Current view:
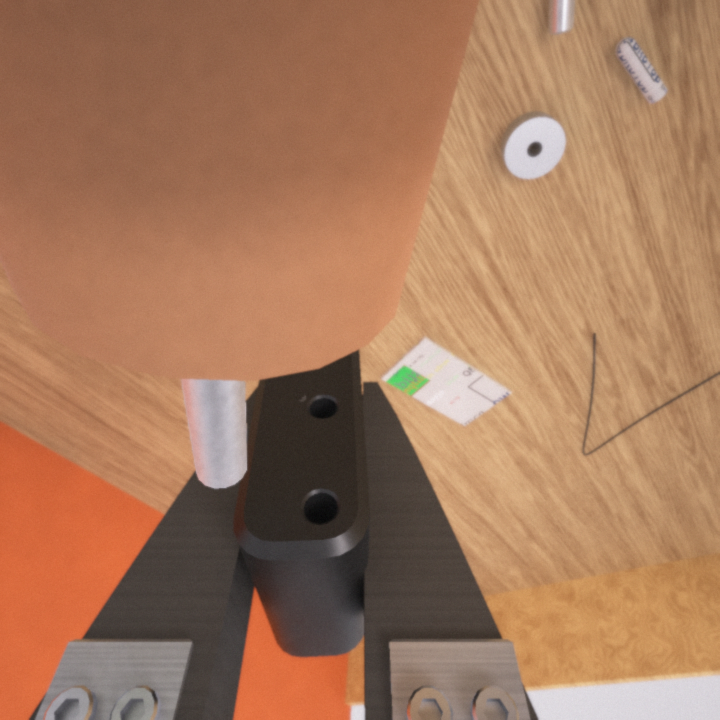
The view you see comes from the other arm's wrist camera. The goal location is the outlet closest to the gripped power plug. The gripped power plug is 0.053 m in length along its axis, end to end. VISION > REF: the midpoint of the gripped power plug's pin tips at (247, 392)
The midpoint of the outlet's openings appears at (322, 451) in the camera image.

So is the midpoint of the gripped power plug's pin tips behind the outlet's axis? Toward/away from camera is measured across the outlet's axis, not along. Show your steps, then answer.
Tip at (247, 392), outlet at (322, 451)
Gap along the axis ≈ 23.4 mm
Pushed straight in, it lands at (275, 509)
Its miss has a component of 47.6 px toward the viewer
Scale that way ≈ 5.71 px/mm
Offset = 47.6 / 5.71 = 8.3 mm
Answer: no
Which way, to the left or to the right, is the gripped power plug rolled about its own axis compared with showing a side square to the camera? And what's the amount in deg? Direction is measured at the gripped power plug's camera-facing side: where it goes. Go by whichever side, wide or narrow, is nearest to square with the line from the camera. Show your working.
Across its tip, its midline runs from (227, 389) to (267, 395)
Square to the camera, that would run from (227, 393) to (267, 391)
So it's rolled about 14° to the left
Answer: 14° left
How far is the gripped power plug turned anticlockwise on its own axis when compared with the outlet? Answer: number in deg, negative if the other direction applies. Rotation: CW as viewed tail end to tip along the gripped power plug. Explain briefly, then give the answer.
Across its tip, its midline runs from (227, 389) to (267, 395)
Matched to the outlet, that would run from (227, 391) to (267, 394)
So it's rolled about 5° clockwise
Answer: -5
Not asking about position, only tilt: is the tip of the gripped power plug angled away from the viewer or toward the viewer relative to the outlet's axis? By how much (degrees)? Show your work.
If it were straight, the gripped power plug would be seen about 46° from end-on
It's seen about 42° from end-on
Its tail end leans 46 - 42 = 4° toward the viewer, so its tip points away from the viewer
Answer: 4° away
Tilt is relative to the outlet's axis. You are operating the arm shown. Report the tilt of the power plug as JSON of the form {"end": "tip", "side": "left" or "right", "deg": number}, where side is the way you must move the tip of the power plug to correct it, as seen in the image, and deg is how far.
{"end": "tip", "side": "right", "deg": 8}
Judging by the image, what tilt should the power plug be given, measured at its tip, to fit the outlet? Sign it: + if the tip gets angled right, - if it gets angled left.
8°
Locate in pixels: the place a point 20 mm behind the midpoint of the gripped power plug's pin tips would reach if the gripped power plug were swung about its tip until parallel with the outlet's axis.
(203, 207)
